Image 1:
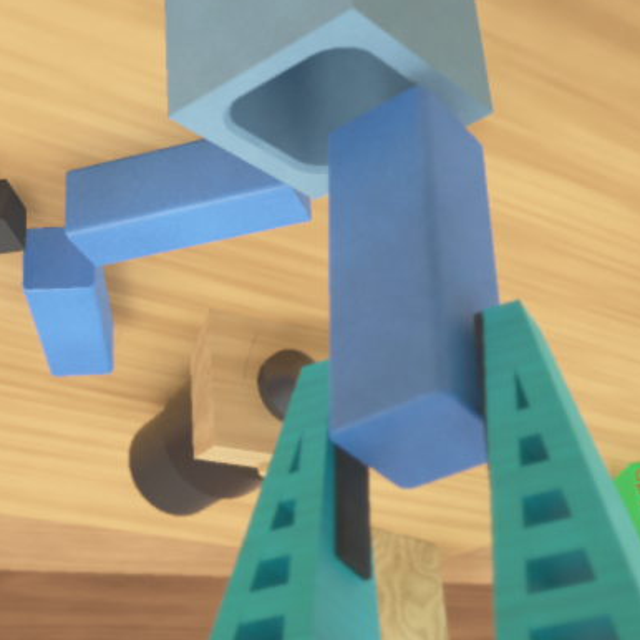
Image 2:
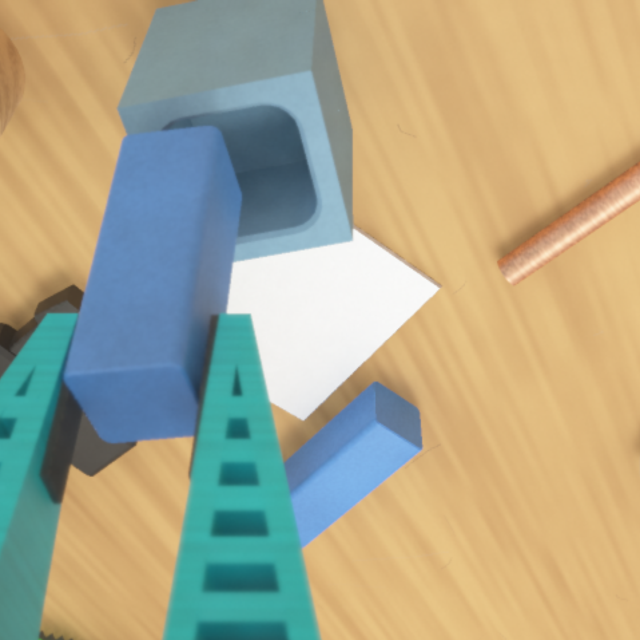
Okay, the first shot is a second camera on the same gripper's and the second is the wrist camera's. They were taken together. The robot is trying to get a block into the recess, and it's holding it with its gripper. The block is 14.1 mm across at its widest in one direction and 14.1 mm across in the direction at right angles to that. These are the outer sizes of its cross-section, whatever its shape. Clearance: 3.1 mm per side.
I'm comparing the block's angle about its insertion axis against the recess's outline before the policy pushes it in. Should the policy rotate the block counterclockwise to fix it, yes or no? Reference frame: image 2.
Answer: Yes.
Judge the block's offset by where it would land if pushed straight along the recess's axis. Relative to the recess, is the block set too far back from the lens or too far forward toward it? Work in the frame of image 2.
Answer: Too far forward toward the lens, 1.8 mm.
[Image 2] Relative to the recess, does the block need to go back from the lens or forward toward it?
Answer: Back from the lens, 1.8 mm.
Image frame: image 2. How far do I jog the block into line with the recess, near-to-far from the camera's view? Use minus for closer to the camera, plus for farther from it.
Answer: +1.8 mm
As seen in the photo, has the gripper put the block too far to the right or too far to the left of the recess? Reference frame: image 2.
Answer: It has put it too far to the left.
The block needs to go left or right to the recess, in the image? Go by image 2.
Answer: Right
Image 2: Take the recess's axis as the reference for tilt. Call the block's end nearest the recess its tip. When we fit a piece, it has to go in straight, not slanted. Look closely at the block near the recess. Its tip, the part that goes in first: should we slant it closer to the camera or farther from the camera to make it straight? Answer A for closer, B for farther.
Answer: B
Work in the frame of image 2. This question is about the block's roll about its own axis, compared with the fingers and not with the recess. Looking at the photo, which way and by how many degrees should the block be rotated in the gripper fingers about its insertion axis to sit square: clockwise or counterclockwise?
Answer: clockwise, 8°
